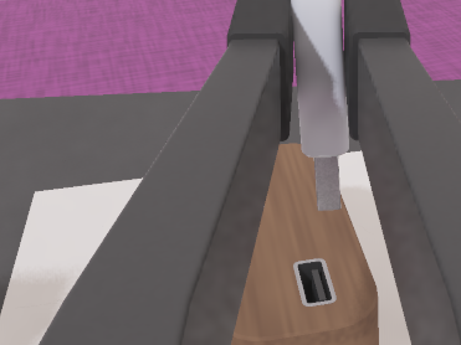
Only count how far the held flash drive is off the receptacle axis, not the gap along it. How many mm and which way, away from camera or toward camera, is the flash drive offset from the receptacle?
4 mm toward the camera.
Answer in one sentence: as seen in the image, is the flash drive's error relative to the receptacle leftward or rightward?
Its error is rightward.
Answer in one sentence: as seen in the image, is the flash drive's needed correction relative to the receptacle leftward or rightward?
Its needed correction is leftward.
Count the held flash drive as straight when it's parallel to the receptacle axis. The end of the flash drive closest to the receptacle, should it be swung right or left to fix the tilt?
It should be swung left.
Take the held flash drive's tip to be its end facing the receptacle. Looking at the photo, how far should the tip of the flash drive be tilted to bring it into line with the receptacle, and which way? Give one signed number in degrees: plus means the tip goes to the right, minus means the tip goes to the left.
-2°
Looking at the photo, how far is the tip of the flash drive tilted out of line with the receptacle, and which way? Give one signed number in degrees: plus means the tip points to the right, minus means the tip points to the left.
2°
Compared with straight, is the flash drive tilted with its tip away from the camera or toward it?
It's tilted with its tip away from the camera.
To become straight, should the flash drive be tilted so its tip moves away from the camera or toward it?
It should be tilted so its tip moves toward the camera.
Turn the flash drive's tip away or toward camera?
toward
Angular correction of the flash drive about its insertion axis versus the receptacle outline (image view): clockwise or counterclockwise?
counterclockwise
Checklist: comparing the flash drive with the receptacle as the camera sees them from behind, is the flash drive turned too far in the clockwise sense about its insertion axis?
Yes
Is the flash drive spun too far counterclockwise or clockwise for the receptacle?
Clockwise
